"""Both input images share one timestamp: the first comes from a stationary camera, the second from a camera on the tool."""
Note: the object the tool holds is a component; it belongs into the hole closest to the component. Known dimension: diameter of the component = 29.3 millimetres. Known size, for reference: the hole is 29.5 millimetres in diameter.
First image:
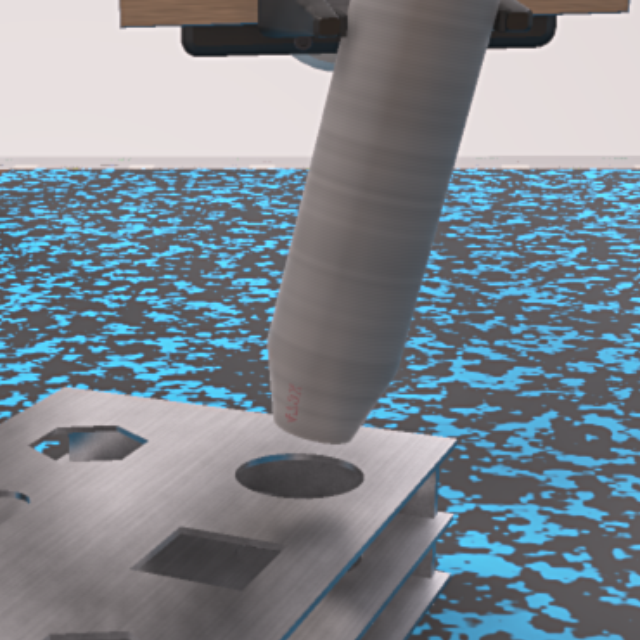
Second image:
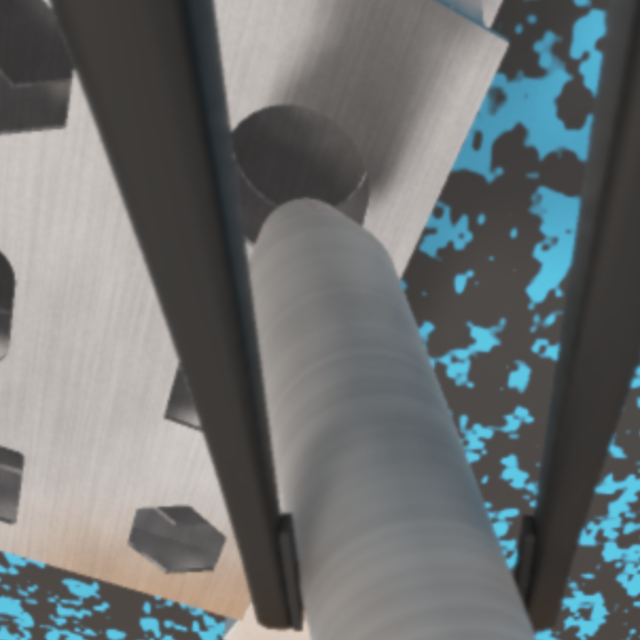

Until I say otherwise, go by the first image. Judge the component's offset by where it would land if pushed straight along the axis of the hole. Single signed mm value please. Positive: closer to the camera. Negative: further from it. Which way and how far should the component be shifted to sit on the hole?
-4
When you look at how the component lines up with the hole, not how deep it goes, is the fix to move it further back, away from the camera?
Yes
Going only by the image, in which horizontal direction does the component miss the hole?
Rightward
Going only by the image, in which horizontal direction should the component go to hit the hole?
Leftward
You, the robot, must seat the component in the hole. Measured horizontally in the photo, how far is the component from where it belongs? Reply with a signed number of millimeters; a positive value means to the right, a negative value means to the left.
+3 mm
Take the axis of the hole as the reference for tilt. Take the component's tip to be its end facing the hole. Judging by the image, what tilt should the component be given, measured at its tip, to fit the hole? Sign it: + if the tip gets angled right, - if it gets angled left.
13°
